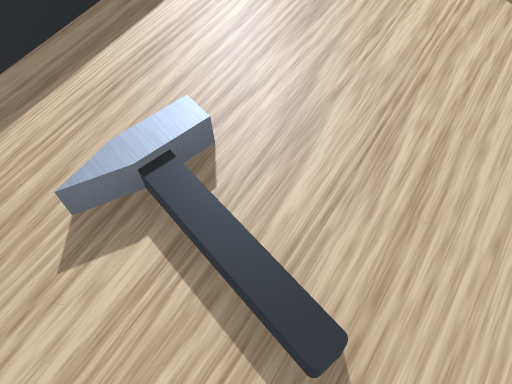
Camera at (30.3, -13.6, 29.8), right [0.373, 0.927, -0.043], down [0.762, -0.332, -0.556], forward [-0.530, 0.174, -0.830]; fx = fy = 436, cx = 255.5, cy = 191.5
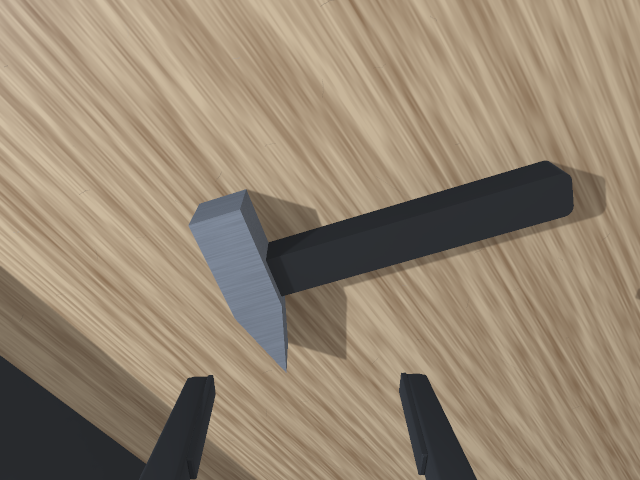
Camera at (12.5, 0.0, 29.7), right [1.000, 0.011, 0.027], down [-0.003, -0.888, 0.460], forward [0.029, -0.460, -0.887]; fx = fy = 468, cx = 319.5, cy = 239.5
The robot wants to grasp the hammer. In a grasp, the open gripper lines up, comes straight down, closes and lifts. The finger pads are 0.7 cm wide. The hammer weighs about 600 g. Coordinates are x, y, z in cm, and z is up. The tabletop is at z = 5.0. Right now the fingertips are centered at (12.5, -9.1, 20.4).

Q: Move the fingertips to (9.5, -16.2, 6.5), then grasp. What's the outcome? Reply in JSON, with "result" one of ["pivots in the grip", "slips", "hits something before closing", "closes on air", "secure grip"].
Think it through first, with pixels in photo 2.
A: Open fingertips: (215, 302) and (298, 301)
Their height above the table: 1.5 cm
Way in: clear.
The fingers overlap it by 1.3 cm from their tips.
Width at the pads: 2.8 cm
Once gripped, the pads press on it about 10° from head-on.
Weight: about 600 g
Center of mass: (263, 269), 2.1 cm horizontally from the middle of where it's gripped
The pads can hold that.
Answer: {"result": "secure grip"}

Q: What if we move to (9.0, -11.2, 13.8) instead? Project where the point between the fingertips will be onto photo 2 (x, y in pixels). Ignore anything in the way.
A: (220, 303)

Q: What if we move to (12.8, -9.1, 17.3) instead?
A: (315, 312)

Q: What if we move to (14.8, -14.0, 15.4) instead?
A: (363, 382)

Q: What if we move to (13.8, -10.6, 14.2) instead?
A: (338, 296)
